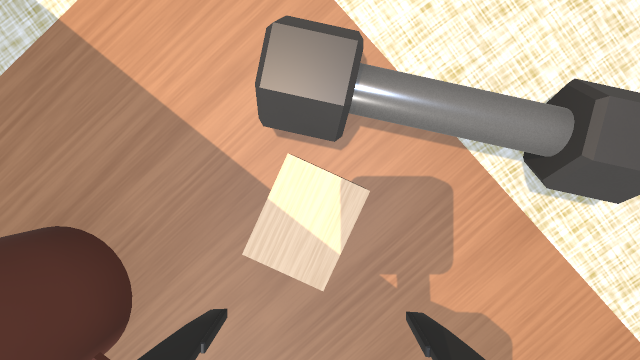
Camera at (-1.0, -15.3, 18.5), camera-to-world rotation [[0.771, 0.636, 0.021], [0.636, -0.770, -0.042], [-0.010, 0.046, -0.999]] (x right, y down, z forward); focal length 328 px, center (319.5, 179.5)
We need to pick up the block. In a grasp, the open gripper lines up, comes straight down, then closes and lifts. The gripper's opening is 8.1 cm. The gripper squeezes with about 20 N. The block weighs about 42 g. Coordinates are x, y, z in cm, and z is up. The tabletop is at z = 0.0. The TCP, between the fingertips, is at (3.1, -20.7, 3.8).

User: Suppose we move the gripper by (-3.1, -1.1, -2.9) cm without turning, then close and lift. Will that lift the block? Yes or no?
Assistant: No
